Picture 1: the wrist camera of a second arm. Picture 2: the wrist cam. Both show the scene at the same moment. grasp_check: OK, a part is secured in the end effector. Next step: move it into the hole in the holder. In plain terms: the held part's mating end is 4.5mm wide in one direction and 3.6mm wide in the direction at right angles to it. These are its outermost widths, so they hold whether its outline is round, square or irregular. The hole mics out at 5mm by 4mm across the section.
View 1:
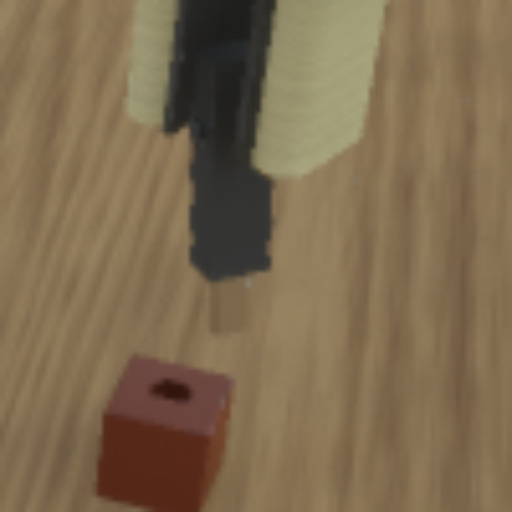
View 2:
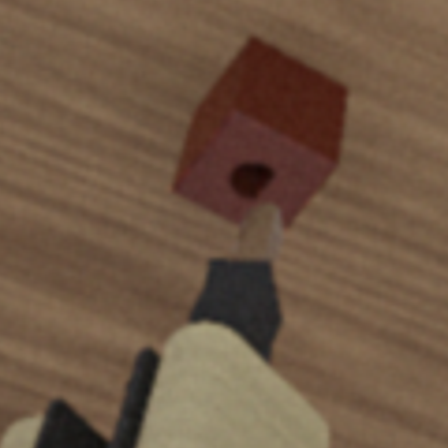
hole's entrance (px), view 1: (170, 392)
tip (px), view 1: (228, 328)
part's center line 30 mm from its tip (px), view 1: (234, 78)
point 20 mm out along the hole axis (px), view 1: (190, 245)
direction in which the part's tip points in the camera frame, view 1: [0.05, 0.82, 0.56]
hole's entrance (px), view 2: (253, 180)
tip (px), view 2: (268, 220)
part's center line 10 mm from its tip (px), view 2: (240, 308)
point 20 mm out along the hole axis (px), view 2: (220, 338)
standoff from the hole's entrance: 10 mm
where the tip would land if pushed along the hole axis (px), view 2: (283, 145)
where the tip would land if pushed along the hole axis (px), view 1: (216, 403)

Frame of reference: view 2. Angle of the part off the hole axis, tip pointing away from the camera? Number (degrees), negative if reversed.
-5

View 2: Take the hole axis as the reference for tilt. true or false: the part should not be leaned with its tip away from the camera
false

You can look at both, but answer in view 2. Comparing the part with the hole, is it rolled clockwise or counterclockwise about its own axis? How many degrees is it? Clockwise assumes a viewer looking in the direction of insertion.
counterclockwise, 40 degrees

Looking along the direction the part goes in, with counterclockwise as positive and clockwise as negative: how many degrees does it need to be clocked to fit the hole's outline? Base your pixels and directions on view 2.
-40°

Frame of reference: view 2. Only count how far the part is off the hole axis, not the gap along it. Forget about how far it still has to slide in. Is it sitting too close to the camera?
Yes

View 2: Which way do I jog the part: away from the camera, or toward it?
away

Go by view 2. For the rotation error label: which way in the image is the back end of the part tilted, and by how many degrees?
Left, 5°

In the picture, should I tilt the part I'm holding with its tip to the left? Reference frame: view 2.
Yes
